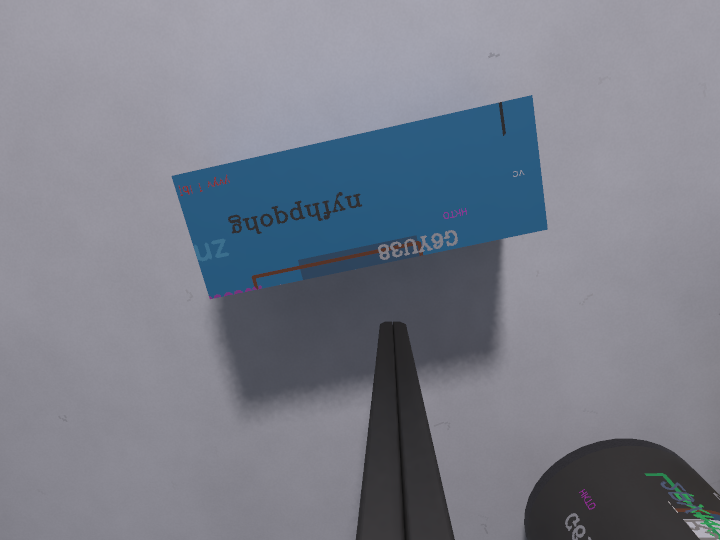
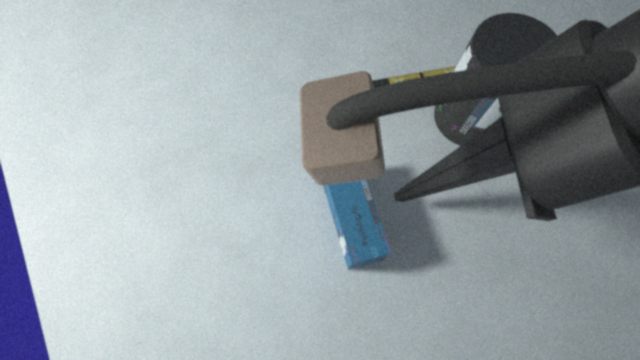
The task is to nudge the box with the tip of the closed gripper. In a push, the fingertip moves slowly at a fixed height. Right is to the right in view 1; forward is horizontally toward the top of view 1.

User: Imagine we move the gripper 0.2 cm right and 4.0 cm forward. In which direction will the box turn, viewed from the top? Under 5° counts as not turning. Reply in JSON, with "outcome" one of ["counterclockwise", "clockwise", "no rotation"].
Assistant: {"outcome": "counterclockwise"}

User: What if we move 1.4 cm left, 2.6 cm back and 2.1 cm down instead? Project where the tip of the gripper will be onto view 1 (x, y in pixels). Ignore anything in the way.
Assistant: (350, 373)

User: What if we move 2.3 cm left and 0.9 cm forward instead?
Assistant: (317, 302)

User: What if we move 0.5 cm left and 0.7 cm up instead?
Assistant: (377, 337)

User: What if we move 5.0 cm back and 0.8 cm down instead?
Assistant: (388, 450)

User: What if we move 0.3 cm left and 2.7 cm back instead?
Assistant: (380, 405)
